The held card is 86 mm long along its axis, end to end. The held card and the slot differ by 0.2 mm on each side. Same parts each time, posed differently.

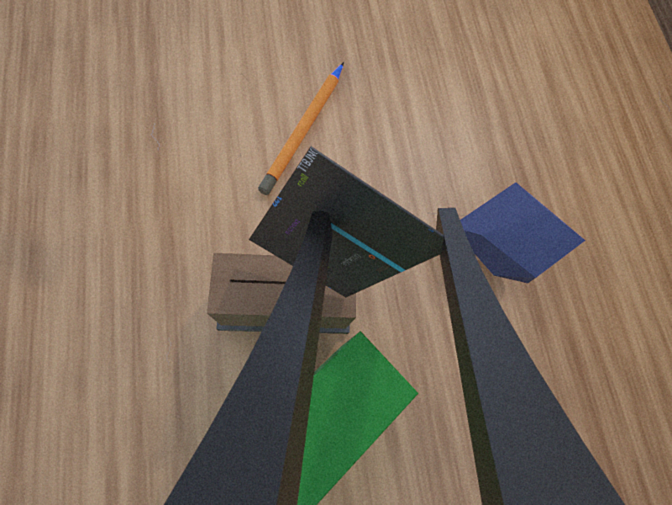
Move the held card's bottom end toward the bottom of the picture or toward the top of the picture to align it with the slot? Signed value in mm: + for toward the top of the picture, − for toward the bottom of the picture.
-4.9

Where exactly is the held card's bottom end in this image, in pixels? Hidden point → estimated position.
[298, 268]

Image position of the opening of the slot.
[286, 282]

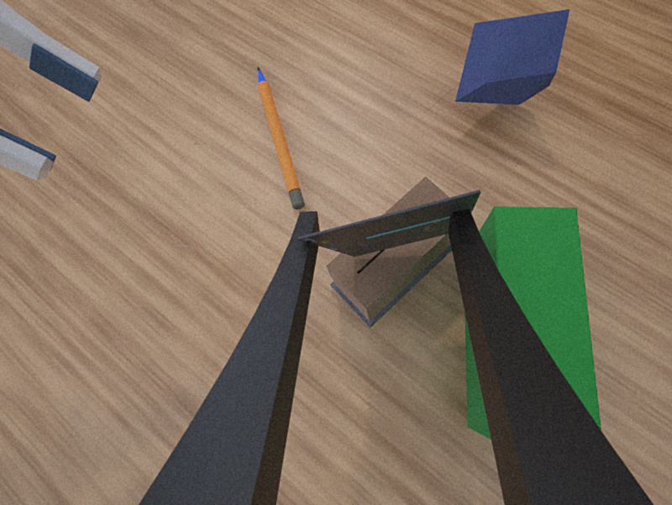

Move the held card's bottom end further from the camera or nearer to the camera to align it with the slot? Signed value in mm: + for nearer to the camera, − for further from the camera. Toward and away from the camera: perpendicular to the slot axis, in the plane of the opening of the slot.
-4.7

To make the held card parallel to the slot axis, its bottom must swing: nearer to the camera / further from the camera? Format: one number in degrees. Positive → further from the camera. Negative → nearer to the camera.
-14

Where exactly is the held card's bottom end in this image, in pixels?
[407, 243]

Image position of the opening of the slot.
[397, 236]

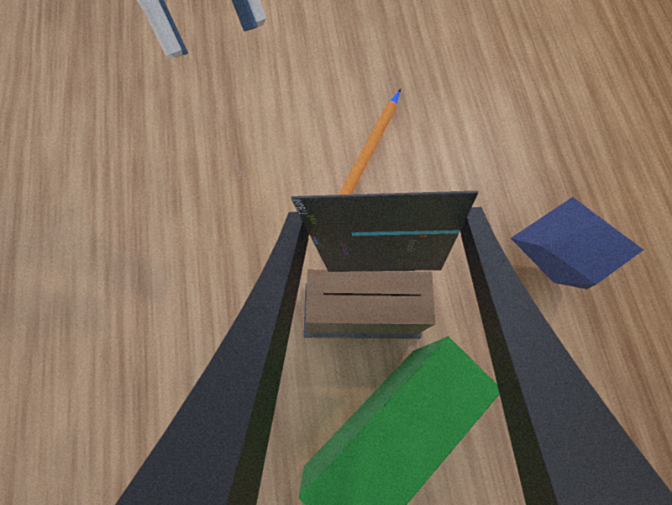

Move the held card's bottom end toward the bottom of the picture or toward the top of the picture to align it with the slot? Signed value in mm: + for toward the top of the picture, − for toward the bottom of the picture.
-4.6

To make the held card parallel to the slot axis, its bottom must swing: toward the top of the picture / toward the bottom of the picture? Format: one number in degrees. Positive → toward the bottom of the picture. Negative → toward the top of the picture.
1

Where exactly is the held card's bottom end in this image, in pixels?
[384, 270]

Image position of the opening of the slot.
[372, 294]

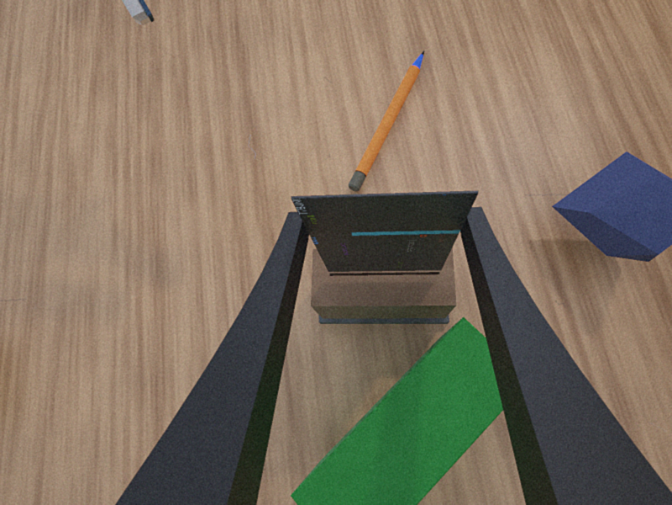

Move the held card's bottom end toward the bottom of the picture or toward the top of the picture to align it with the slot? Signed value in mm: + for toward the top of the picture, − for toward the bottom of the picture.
0.0

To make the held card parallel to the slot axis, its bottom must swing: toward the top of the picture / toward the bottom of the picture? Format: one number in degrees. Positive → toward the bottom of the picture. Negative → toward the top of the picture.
0

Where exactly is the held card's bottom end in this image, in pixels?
[384, 270]

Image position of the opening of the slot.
[384, 273]

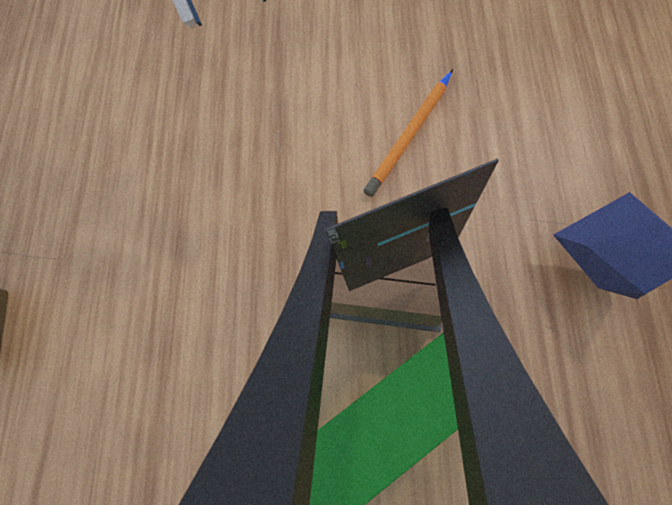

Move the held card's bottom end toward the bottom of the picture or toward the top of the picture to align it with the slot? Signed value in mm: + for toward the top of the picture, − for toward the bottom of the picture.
0.9

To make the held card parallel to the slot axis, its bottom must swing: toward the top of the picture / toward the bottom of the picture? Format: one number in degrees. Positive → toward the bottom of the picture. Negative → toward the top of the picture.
0

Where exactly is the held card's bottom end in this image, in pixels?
[400, 269]

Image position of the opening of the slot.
[383, 278]

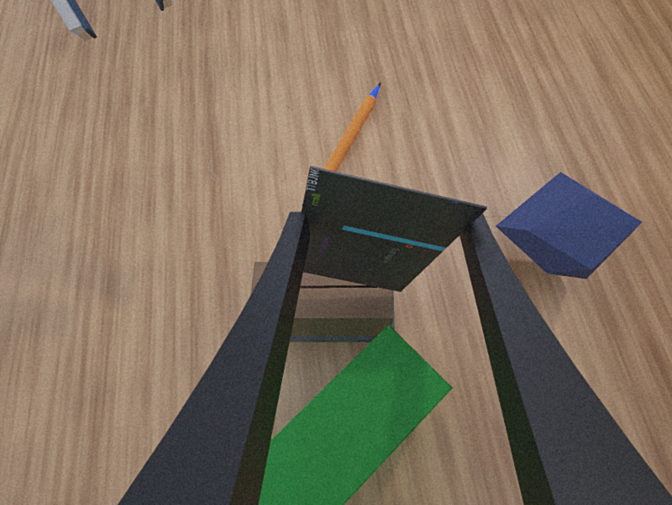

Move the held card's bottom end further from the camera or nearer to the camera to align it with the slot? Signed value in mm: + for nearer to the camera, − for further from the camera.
-3.8

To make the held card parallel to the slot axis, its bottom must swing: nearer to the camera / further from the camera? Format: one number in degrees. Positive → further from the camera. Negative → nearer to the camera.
-5

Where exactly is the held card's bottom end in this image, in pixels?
[346, 280]

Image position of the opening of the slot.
[322, 286]

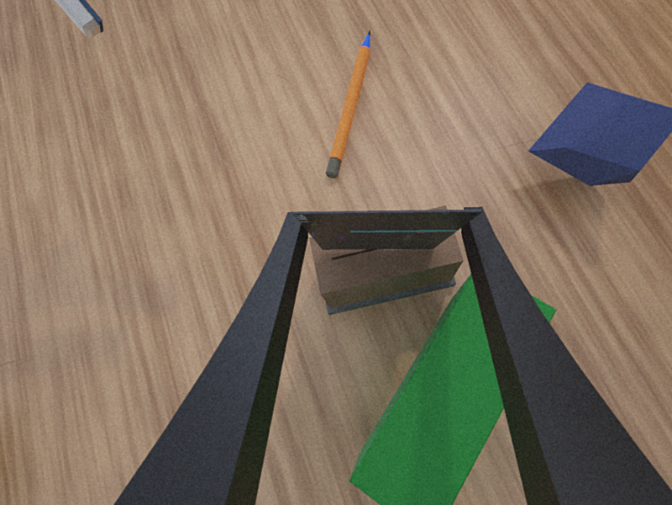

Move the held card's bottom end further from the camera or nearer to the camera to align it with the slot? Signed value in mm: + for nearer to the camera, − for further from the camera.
-1.4

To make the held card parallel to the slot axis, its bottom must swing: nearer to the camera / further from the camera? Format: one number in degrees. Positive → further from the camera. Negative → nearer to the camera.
-11

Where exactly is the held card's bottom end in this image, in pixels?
[377, 248]

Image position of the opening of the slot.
[385, 246]

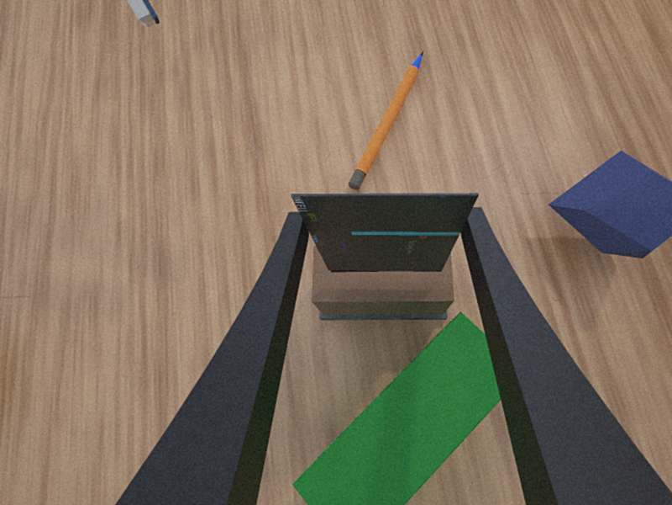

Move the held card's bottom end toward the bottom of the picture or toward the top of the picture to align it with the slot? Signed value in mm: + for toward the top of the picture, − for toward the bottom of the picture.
2.9

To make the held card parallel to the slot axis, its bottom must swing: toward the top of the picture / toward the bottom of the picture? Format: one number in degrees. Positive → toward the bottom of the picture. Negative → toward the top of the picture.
0

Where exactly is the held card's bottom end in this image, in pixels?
[384, 270]

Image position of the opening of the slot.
[383, 270]
